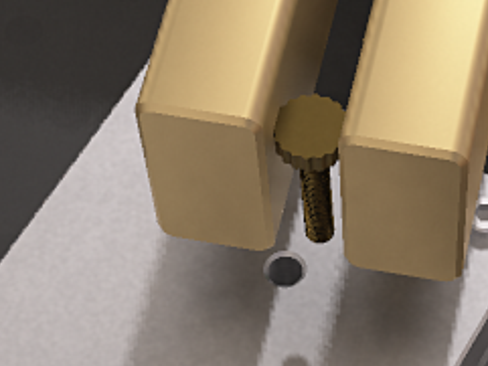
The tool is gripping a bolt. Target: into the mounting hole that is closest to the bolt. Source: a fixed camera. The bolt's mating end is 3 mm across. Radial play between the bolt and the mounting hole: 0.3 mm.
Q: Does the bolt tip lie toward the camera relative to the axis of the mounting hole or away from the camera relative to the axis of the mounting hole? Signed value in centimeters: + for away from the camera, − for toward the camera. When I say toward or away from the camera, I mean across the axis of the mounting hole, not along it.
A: -0.08

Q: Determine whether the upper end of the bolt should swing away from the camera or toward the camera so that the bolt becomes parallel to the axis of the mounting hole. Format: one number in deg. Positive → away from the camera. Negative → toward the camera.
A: 0
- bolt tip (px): (320, 231)
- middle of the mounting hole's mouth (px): (285, 269)
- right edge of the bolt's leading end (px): (334, 230)
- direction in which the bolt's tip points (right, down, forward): [0.00, 0.47, 0.88]
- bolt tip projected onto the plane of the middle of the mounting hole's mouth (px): (322, 273)
